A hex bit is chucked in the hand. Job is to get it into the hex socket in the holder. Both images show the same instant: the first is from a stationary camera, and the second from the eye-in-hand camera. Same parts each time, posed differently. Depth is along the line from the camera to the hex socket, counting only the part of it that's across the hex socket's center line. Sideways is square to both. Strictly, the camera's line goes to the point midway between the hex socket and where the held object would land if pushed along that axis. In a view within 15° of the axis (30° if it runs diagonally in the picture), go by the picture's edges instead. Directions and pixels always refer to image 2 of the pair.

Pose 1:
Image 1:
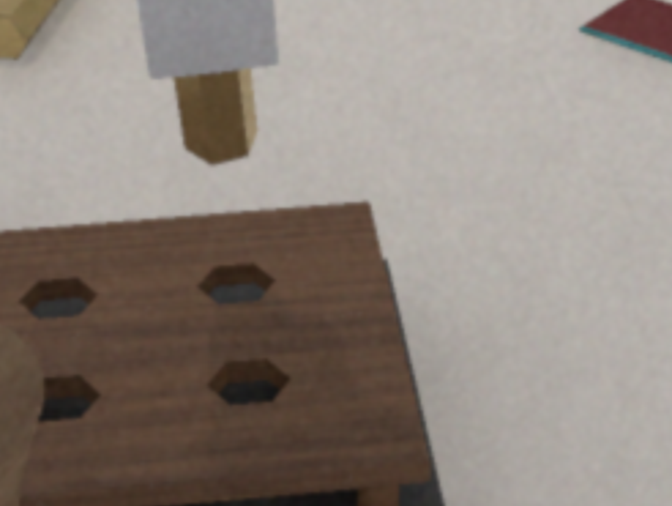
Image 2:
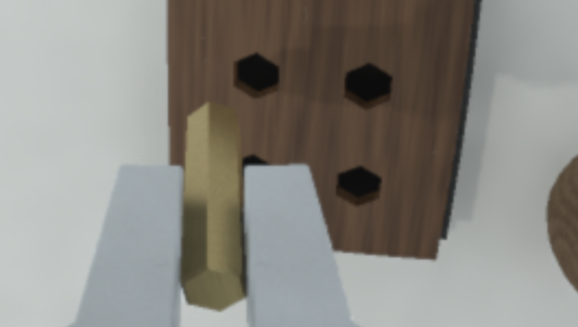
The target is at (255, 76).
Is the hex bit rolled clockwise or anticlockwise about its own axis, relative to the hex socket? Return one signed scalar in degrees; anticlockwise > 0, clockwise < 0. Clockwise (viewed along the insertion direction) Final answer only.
+11.0
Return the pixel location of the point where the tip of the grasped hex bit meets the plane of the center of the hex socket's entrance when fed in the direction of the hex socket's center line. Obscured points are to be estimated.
(237, 76)
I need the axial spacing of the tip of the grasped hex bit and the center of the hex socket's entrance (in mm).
19

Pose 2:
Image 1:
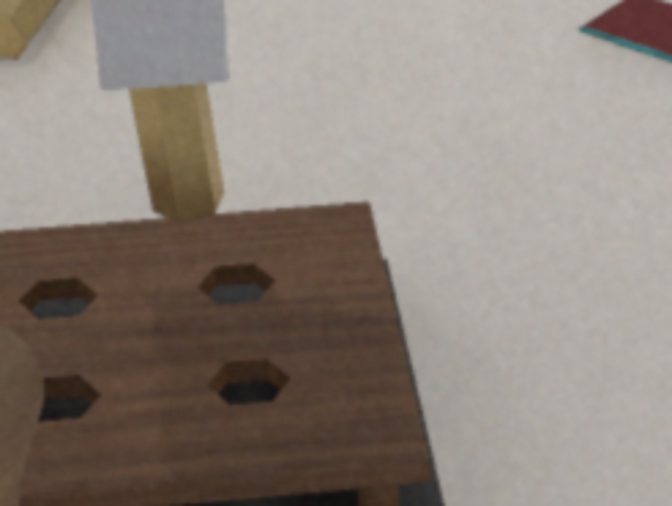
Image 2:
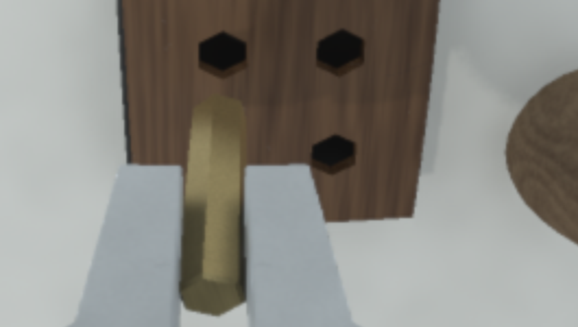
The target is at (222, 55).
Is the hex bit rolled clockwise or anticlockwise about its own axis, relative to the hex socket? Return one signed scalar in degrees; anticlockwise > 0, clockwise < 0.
+12.6
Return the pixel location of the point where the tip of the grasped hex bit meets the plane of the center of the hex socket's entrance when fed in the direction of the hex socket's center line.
(219, 80)
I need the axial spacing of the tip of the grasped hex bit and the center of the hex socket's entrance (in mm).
12

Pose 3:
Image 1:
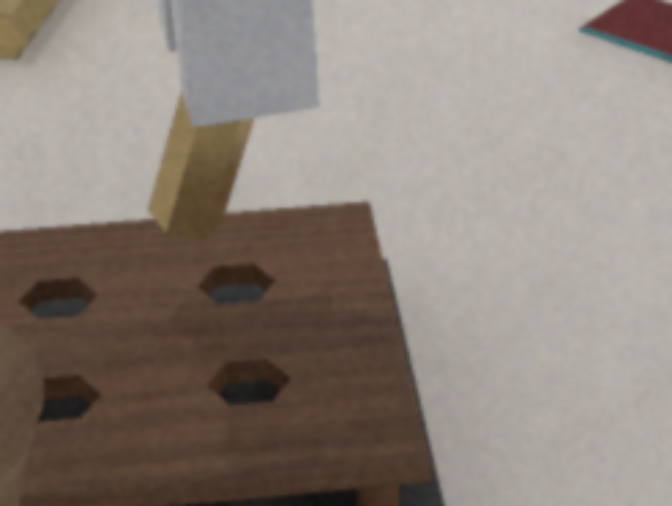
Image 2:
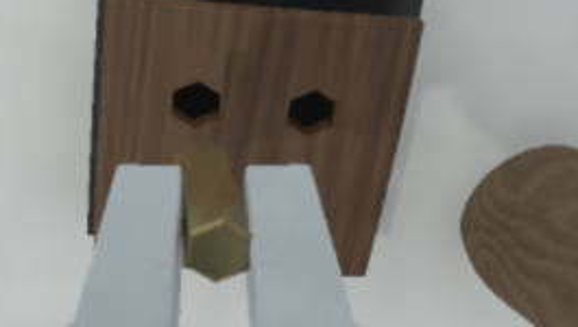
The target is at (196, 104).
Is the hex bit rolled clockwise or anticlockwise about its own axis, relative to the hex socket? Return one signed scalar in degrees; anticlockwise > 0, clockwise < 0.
-2.0
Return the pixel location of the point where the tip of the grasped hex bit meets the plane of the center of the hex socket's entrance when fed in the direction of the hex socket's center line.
(200, 133)
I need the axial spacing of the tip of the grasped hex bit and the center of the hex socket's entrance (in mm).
11

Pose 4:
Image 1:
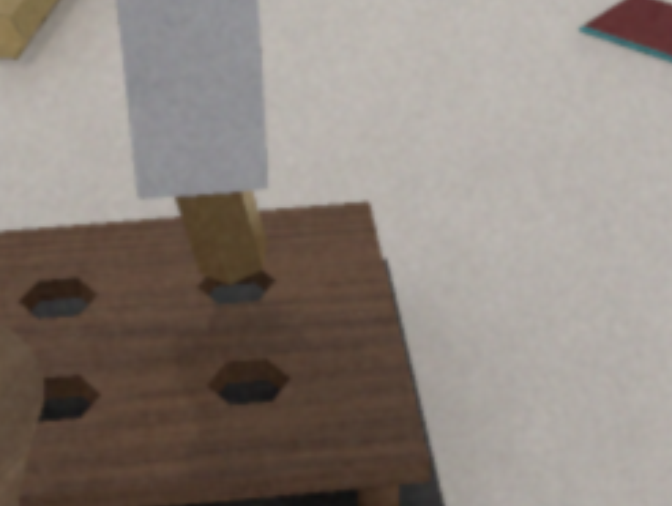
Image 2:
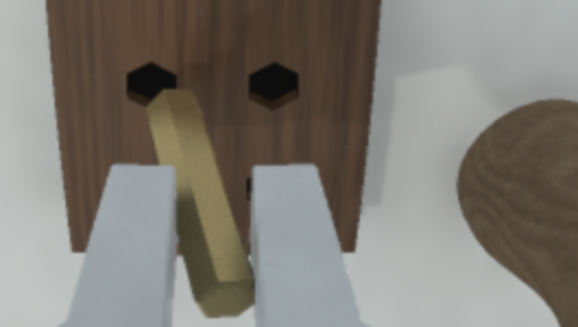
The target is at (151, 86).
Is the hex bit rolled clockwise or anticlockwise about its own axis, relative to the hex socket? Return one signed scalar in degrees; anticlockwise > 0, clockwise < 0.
+18.1
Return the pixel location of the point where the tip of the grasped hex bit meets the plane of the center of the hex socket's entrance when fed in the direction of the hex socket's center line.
(174, 87)
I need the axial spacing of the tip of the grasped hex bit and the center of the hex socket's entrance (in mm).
6

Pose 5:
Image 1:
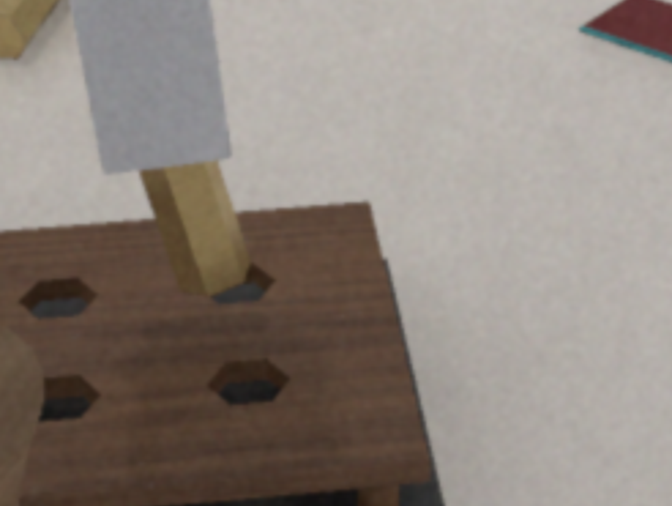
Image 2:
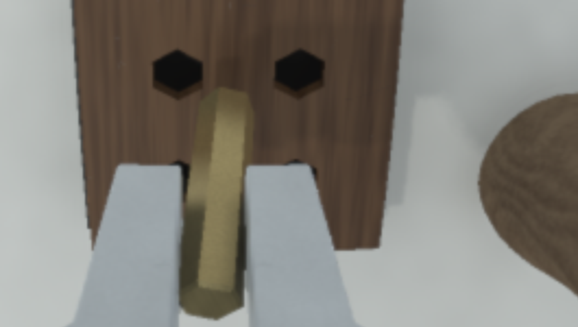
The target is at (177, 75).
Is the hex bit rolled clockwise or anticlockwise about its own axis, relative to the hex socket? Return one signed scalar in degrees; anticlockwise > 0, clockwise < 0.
+16.2
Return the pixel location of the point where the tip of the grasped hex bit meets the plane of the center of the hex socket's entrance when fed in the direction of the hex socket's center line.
(226, 88)
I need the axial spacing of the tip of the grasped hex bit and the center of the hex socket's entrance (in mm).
7

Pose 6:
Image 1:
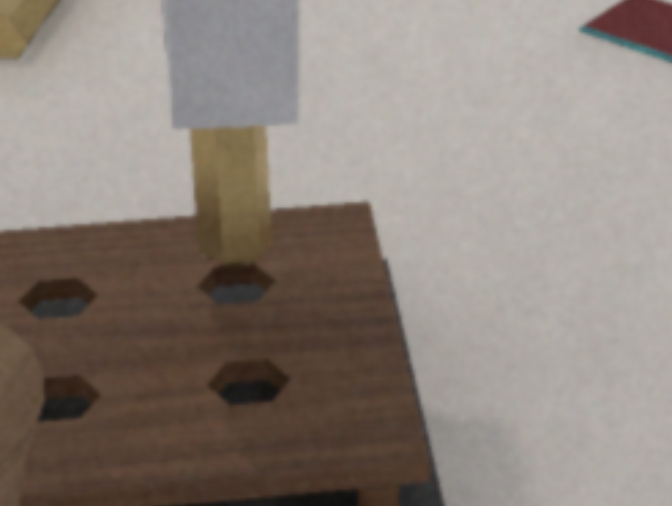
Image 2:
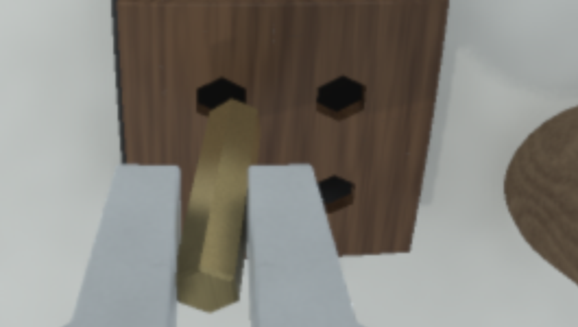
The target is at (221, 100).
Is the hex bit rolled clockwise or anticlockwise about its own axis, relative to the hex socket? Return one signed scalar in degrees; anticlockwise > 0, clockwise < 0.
+8.2
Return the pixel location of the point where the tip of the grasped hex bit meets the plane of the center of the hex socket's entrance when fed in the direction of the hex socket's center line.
(234, 100)
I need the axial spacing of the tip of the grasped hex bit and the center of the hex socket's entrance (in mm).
6
